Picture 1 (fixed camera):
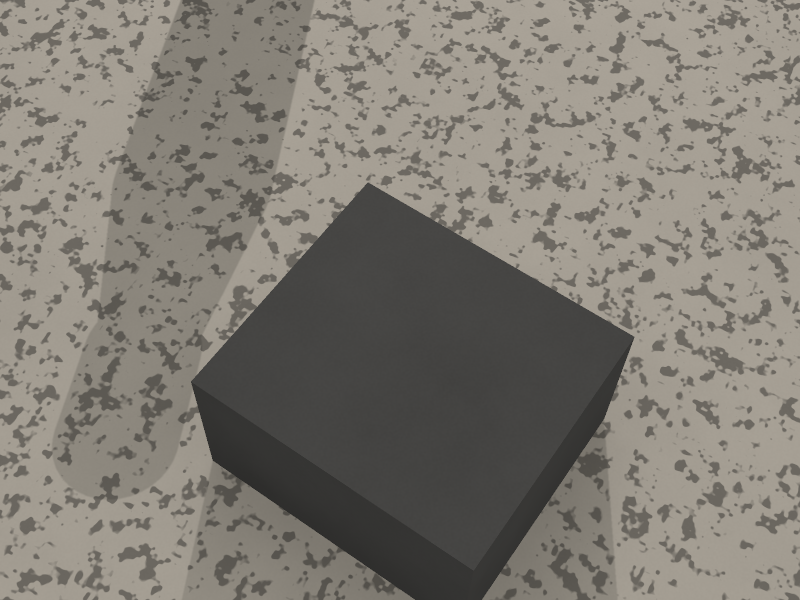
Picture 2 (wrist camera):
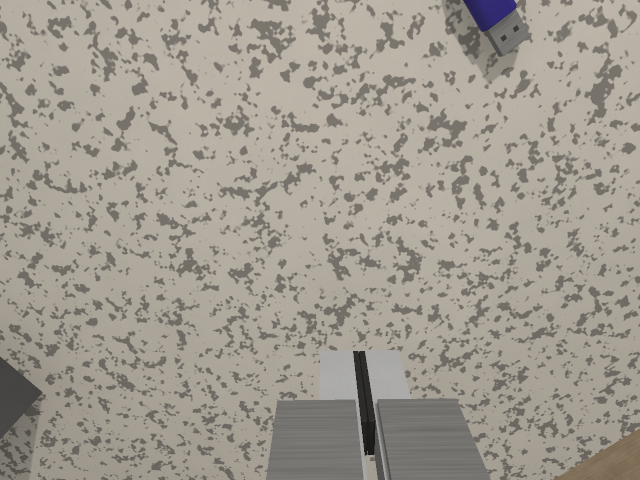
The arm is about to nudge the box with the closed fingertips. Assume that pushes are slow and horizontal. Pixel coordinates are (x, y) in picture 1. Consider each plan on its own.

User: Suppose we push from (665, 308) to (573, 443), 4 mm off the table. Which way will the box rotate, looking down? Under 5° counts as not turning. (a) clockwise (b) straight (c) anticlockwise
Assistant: a

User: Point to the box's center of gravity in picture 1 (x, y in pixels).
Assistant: (413, 401)

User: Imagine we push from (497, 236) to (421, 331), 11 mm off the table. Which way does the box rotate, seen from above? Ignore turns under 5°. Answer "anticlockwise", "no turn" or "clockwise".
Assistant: anticlockwise

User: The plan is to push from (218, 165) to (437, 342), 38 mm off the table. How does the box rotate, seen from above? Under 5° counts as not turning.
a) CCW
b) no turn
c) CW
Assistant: c

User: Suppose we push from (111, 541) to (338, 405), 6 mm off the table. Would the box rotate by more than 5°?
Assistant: Yes
